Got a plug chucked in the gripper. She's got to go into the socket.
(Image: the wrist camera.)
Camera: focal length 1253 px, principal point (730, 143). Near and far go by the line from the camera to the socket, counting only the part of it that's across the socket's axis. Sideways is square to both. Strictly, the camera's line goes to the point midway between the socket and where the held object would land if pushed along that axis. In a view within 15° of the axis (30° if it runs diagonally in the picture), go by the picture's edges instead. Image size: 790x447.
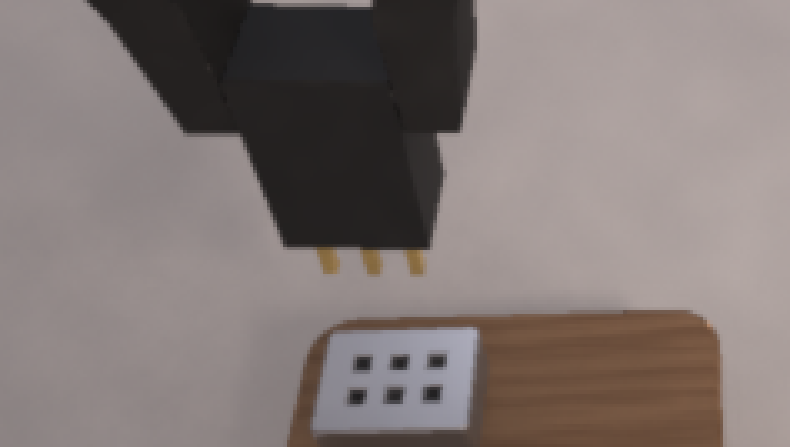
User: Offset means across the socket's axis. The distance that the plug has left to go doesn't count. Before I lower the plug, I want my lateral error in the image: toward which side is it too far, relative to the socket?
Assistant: The right.
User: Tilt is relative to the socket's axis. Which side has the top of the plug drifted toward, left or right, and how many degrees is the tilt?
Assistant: Right, 2.0°
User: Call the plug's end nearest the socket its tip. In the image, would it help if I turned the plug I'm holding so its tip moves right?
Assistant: Yes
